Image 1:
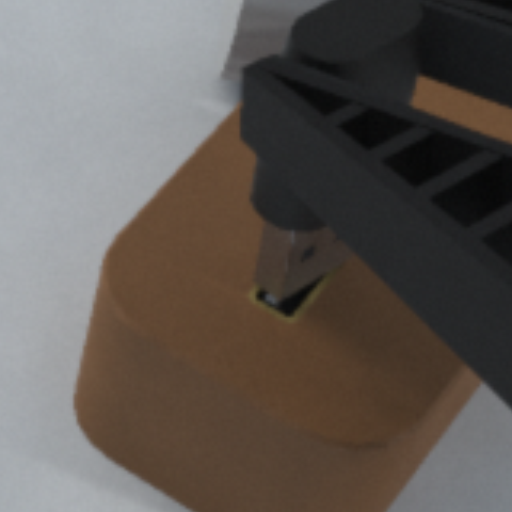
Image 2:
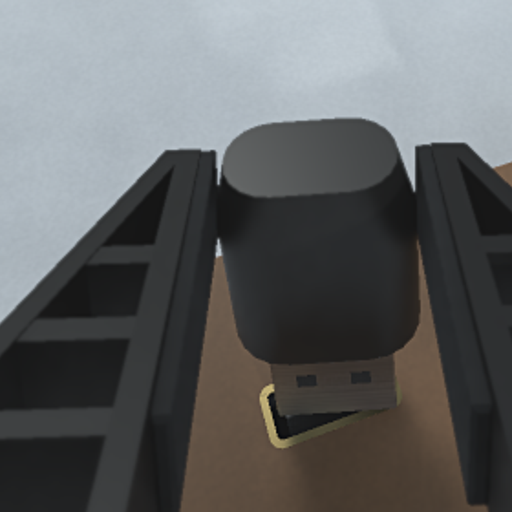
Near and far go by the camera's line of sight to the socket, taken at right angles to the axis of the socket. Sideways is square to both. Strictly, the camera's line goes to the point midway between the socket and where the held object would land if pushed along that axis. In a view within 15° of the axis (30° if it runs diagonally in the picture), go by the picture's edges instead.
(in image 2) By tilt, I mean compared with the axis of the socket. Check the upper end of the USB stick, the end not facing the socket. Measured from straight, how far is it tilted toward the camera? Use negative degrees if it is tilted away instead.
-7.1°
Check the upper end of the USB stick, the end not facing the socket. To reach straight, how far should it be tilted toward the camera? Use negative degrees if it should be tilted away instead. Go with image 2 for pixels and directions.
7.1°
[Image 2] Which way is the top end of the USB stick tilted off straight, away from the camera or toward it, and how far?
Away from the camera, 7.1 degrees
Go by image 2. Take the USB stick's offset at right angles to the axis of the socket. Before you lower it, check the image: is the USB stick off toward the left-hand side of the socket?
No
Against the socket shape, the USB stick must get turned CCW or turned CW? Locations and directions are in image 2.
CCW
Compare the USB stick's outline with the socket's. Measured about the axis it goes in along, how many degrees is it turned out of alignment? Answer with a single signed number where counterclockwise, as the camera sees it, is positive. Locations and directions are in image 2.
-16.1 degrees
